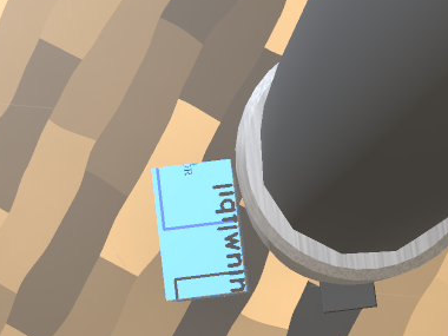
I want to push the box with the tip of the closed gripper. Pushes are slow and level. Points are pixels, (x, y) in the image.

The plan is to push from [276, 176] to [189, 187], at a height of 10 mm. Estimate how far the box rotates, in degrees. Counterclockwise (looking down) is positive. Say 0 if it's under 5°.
45
